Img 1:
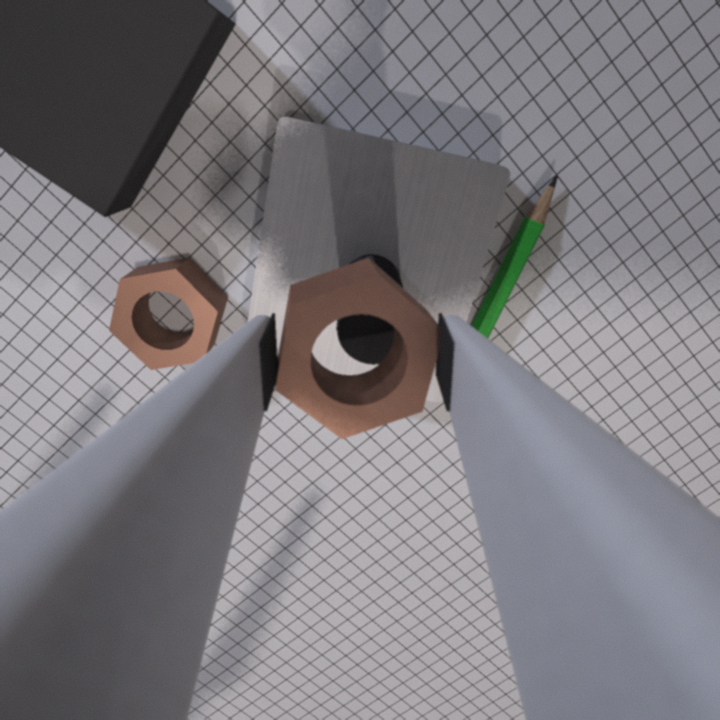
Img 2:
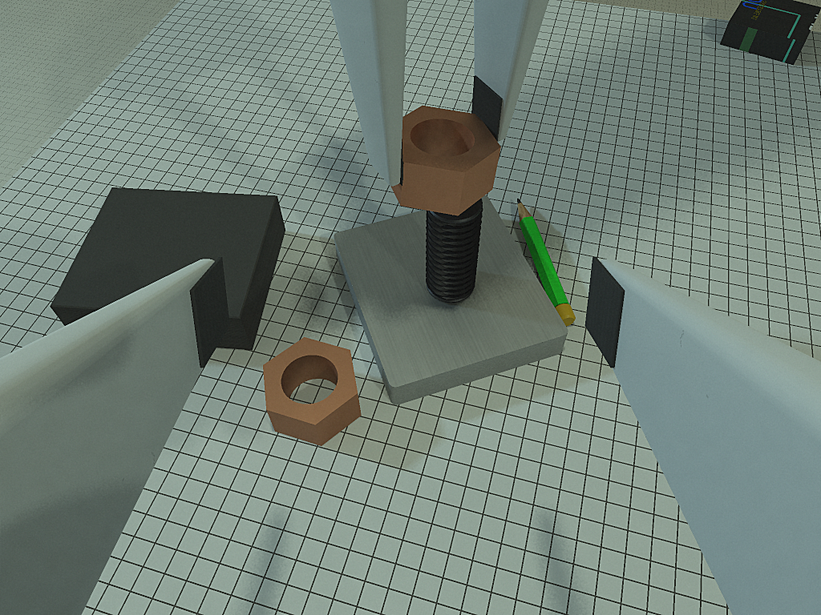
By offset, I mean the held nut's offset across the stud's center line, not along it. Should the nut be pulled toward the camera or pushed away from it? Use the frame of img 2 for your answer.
pushed
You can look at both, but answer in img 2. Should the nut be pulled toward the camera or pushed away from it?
pushed
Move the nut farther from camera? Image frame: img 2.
Yes
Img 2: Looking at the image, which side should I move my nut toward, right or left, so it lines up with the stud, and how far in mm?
Right, 7.4 mm
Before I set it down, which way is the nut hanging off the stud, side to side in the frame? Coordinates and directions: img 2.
Left
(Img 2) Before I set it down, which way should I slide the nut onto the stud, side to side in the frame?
Right
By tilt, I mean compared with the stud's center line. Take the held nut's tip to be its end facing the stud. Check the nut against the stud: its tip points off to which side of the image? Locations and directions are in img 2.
Left
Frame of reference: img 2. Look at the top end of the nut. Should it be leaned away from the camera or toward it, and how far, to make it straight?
Toward the camera, 5 degrees
